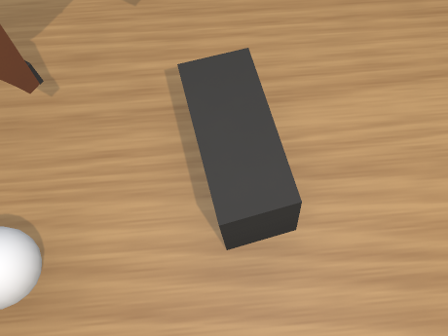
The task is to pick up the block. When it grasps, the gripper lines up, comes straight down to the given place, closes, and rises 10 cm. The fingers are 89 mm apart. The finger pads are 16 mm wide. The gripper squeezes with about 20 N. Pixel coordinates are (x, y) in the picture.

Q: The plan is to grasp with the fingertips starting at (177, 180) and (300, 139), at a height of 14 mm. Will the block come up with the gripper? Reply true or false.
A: true
